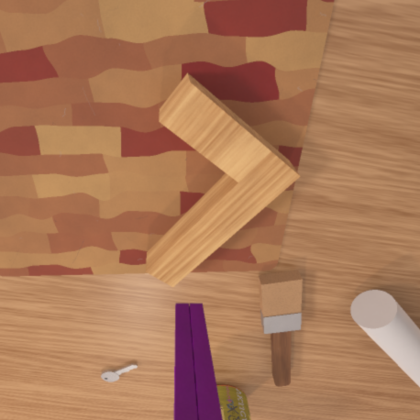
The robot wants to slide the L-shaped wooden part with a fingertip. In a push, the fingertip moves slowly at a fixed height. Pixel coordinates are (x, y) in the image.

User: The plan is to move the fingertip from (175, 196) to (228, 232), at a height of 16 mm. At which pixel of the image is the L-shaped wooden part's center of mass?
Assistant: (213, 192)

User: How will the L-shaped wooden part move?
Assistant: It slides, and turns counterclockwise by about 25° (seen from above).
